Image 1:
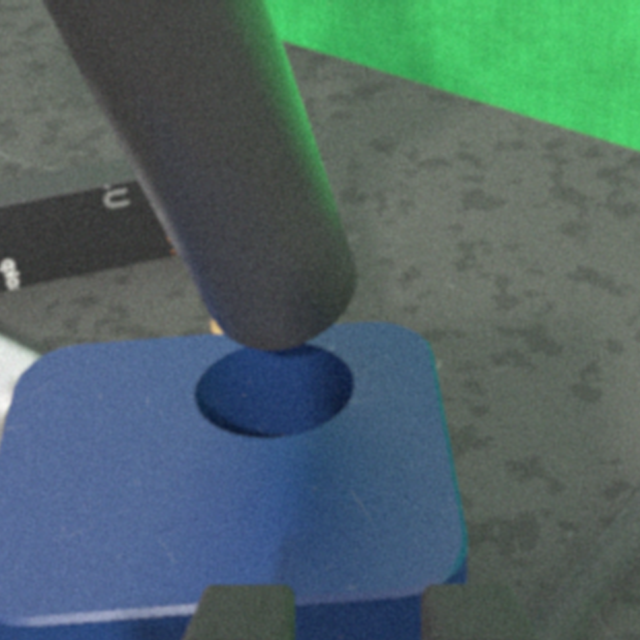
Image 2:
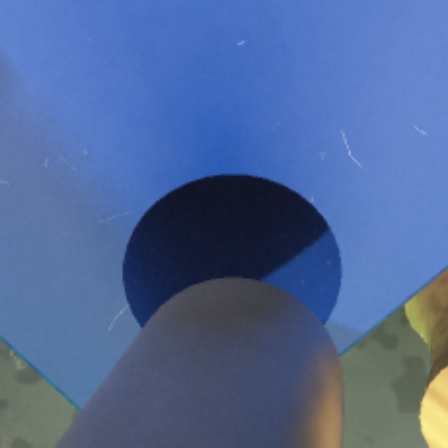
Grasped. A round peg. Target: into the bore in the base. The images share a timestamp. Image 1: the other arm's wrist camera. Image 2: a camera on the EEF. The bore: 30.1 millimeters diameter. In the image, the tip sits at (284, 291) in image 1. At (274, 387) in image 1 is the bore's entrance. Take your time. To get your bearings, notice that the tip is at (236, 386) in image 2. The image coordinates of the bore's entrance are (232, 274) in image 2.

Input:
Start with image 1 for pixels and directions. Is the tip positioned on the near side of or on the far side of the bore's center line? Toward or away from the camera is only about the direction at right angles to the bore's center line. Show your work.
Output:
Image 1: tip at (284, 291), bore at (274, 387)
Image 2: tip at (236, 386), bore at (232, 274)
Let g be the gap along the axis, d the offset away from image 1's camera, and s the offset to the right in image 1
s ≈ 3.8 mm
In image 1 it looks 16.8 mm out along the axis: 0.8 g + 0.6 d - 0.01 s = 16.8
In image 2 it looks -0.1 mm across the axis (right is positive): 0.69 d - 0.72 s = -0.1
Solving: g = 18.2 mm, d = 3.8 mm
Answer: far side
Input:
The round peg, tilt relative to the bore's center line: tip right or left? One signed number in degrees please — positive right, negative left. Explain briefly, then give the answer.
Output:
Tip at (284, 291)
50 mm back along its center line: (196, 87)
If it were straight, that would be at (255, 13)
The difference has a component of 66.1 px left
At about 6.72 px/mm, that's 66.1 / 6.72 = 9.8 mm
Its rear end leans asin(9.8 / 50) = 11° that way, so its tip points right
Answer: 11
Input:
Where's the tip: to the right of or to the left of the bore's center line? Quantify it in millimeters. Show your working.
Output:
Tip at (284, 291), bore at (274, 387)
Gap along the axis ≈ 18.1 mm
Pushed straight in, it lands at (293, 373)
Its miss has a component of 20.4 px right
Scale that way ≈ 5.31 px/mm
Offset = 20.4 / 5.31 = 3.8 mm
Answer: 3.8 mm right
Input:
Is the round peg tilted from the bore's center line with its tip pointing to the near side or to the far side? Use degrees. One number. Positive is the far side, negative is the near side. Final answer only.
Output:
19
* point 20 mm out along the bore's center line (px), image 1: (263, 296)
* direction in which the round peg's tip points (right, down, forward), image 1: [0.22, 0.45, 0.87]
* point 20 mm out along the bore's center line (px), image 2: (235, 356)
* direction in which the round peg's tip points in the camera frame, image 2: [0.10, 0.12, 0.99]
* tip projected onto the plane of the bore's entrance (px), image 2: (233, 309)
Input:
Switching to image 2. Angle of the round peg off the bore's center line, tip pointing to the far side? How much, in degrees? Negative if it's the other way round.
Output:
22
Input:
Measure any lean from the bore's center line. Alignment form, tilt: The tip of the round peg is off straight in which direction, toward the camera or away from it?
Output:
The tip is off straight by 22° away from the camera.
